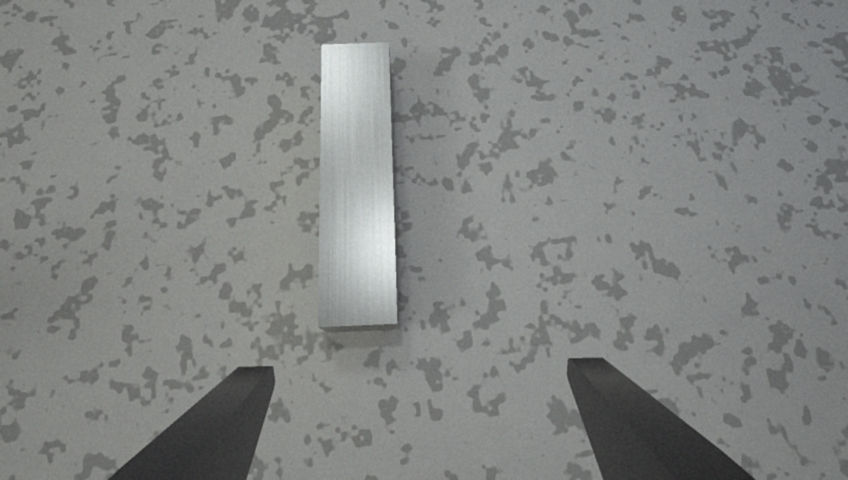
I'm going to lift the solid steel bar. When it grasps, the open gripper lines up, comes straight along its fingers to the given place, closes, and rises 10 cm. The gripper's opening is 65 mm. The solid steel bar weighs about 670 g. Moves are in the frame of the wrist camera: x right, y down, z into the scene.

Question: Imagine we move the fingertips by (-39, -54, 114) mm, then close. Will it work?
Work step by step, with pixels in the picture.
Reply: Open fingertips: (264, 186) and (409, 183)
Their height above the table: 10 mm
Way in: clear.
The fingers overlap it by 16 mm from their tips.
Width at the pads: 31 mm
Once gripped, the pads press on it head-on.
Weight: about 670 g
Center of mass: (359, 182)
The pads can hold that.
Answer: Yes

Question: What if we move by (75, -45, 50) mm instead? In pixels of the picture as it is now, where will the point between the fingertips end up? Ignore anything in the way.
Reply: (656, 190)

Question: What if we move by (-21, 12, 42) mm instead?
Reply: (354, 374)
